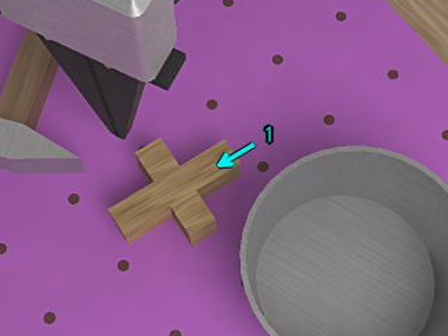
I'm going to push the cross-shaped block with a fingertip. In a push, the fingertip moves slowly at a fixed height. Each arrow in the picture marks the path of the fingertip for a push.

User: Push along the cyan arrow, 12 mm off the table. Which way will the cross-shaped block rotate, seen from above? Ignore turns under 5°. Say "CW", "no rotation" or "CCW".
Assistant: no rotation
